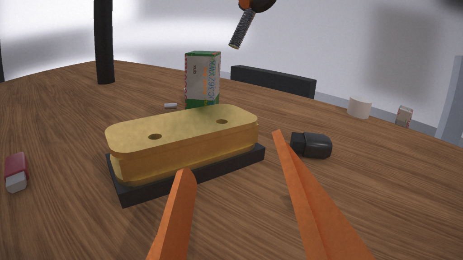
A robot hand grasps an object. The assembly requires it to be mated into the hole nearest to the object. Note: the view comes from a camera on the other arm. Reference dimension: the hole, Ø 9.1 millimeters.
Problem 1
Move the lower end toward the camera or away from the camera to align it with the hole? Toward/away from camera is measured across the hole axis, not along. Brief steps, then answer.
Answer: Lower end at (233, 47), hole at (221, 121)
Gap along the axis ≈ 55.9 mm
Pushed straight in, it lands at (229, 124)
Its miss has a component of 3.0 px toward the camera
Scale that way ≈ 0.52 px/mm
Offset = 3.0 / 0.52 = 5.8 mm
=> away

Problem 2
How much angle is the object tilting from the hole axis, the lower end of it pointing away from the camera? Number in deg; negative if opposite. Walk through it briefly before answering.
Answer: If it were straight, the object would be seen about 87° from end-on
It's seen about 101° from end-on
Its top leans 101 - 87 = 14° away from the camera, so its lower end points toward the camera
=> -14

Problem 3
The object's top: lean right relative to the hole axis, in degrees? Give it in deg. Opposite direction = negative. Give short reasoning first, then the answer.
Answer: Lower end at (233, 47)
30 mm back along its center line: (251, 9)
If it were straight, that would be at (235, 2)
The difference has a component of 16.8 px right
At about 1.51 px/mm, that's 16.8 / 1.51 = 11.1 mm
Its top leans asin(11.1 / 30) = 22° that way, so its lower end points left
=> 22

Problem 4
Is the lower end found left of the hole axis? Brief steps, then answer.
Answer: Lower end at (233, 47), hole at (221, 121)
Gap along the axis ≈ 55.9 mm
Pushed straight in, it lands at (229, 124)
Its miss has a component of 7.8 px right
Scale that way ≈ 1.35 px/mm
Offset = 7.8 / 1.35 = 5.8 mm
=> no
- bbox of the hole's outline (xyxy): [215, 119, 227, 123]
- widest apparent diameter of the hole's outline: 12 px
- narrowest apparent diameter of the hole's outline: 5 px
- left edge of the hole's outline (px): (215, 121)
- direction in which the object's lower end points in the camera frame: [-0.41, 0.90, 0.15]
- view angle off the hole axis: 68°
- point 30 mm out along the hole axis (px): (223, 82)
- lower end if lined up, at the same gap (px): (224, 46)
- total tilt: 26°
